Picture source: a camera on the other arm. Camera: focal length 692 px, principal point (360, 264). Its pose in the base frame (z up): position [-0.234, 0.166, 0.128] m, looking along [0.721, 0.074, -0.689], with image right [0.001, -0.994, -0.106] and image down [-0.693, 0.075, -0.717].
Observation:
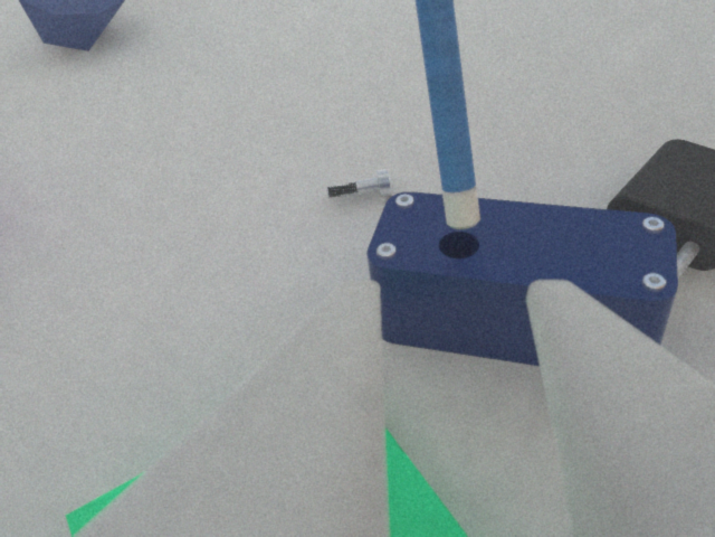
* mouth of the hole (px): (458, 244)
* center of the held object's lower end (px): (463, 224)
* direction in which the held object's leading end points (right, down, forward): [0.18, 0.90, 0.39]
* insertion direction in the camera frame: [0.11, 0.72, 0.69]
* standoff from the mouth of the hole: 7.2 mm
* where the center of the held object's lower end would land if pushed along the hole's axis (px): (463, 245)
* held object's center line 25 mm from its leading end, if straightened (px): (463, 142)

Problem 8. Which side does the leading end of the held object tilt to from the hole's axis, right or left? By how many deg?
7° right

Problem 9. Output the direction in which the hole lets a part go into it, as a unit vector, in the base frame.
[0.00, 0.00, -1.00]

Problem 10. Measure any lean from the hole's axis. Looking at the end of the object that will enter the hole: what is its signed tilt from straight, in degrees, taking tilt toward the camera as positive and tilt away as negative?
19°

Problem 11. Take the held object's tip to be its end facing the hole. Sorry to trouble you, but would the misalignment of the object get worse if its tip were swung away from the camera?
No

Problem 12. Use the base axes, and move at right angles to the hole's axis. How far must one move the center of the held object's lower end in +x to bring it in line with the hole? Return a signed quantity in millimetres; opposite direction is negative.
0.2

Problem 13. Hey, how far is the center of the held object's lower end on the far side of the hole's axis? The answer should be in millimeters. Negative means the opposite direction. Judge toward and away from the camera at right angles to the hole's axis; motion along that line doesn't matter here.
-0.1

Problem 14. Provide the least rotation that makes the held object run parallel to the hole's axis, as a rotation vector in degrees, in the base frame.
[5, -20, 0]

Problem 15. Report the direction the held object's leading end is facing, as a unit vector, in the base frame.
[-0.34, -0.08, -0.94]
